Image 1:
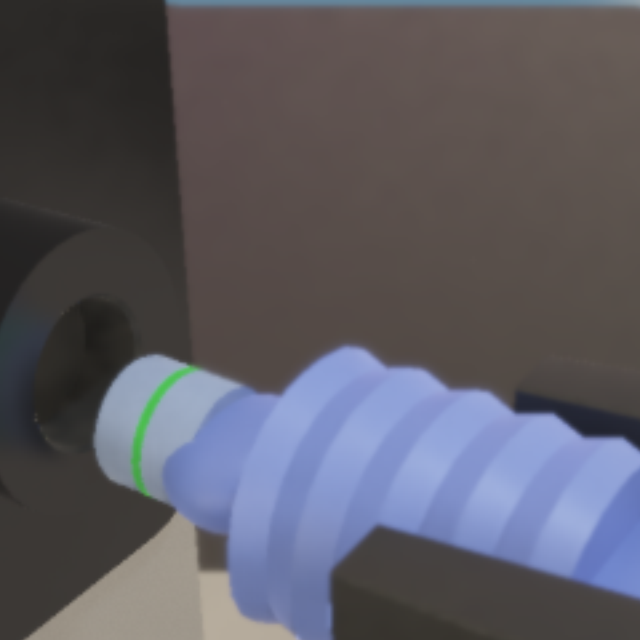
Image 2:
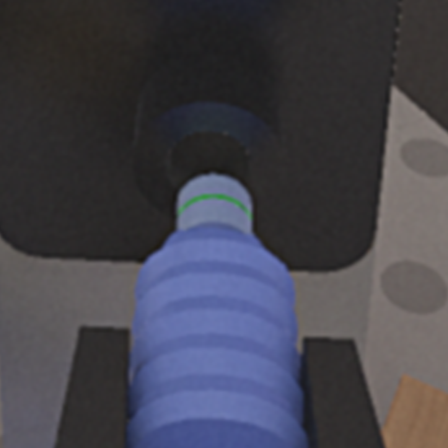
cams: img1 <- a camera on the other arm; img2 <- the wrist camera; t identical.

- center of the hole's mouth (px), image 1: (90, 374)
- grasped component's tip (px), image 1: (136, 417)
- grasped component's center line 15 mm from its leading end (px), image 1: (289, 478)
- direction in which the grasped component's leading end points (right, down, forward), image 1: [-0.85, -0.35, 0.39]
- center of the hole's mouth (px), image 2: (209, 166)
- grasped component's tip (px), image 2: (214, 201)
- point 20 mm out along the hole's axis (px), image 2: (208, 269)
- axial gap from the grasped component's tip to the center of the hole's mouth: 3.6 mm
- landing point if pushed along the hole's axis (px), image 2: (214, 184)
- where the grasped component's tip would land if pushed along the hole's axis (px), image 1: (101, 406)
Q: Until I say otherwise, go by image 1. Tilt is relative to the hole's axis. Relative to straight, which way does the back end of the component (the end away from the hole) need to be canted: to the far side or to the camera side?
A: Camera side
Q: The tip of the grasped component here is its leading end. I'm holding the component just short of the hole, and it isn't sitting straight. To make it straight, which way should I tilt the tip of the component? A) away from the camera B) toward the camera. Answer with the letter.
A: A
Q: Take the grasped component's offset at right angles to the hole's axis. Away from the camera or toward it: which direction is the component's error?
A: Away from the camera.
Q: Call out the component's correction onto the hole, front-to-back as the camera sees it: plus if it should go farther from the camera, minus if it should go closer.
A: -2.7 mm
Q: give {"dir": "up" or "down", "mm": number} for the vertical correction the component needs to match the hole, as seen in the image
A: {"dir": "up", "mm": 2.2}
